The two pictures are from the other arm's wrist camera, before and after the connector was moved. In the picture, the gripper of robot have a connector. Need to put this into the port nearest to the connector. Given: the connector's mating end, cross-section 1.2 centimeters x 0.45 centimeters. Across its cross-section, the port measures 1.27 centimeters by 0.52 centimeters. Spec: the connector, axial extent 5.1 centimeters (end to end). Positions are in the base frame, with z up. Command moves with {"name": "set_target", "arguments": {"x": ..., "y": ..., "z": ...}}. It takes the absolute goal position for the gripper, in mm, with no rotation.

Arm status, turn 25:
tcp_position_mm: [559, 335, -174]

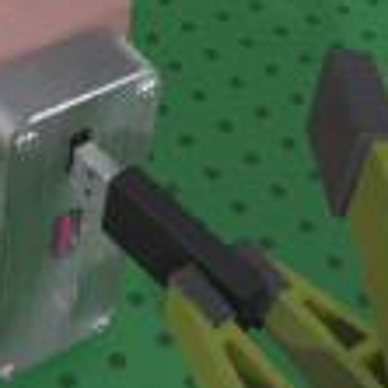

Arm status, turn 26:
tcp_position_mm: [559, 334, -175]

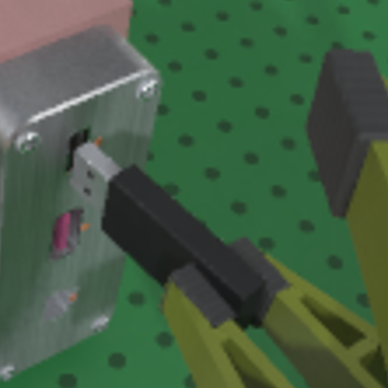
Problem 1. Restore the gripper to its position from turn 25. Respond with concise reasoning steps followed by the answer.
Now at [559, 334, -175]
Move by [0, 1, 1]
x: 559 + 0 = 559
y: 334 + 1 = 335
z: -175 + 1 = -174
Final answer: {"name": "set_target", "arguments": {"x": 559, "y": 335, "z": -174}}
